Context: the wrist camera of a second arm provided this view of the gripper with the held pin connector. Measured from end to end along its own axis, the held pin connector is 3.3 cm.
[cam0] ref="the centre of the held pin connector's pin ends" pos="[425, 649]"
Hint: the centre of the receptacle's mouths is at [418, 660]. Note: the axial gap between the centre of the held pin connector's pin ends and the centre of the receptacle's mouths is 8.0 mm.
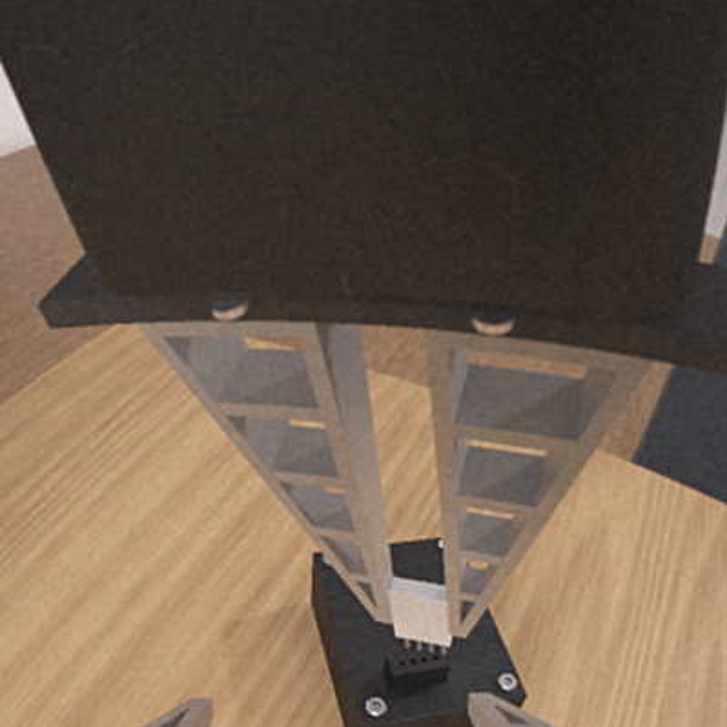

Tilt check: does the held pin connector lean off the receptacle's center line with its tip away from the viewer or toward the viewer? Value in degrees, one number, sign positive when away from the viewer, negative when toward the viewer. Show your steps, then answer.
If it were straight, the held pin connector would be seen about 37° from end-on
It's seen about 26° from end-on
Its top leans 37 - 26 = 11° toward the viewer, so its tip points away from the viewer
Answer: 11
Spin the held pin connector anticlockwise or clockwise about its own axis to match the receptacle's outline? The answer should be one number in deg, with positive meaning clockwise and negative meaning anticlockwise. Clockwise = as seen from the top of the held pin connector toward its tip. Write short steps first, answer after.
Across its tip, its midline runs from [406, 645] to [445, 653]
Matched to the receptacle, that would run from [406, 655] to [445, 643]
So it's rolled about 30° clockwise
Answer: -30
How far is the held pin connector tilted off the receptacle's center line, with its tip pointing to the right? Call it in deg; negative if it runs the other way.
9
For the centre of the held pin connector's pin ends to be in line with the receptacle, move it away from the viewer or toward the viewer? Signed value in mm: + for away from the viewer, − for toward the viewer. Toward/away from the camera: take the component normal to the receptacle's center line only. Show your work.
Tip at [425, 649], receptacle at [418, 660]
Gap along the axis ≈ 8.0 mm
Pushed straight in, it lands at [421, 664]
Its miss has a component of 3.9 px toward the viewer
Scale that way ≈ 2.77 px/mm
Offset = 3.9 / 2.77 = 1.4 mm
Answer: 1.4
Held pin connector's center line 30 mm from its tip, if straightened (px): [445, 580]
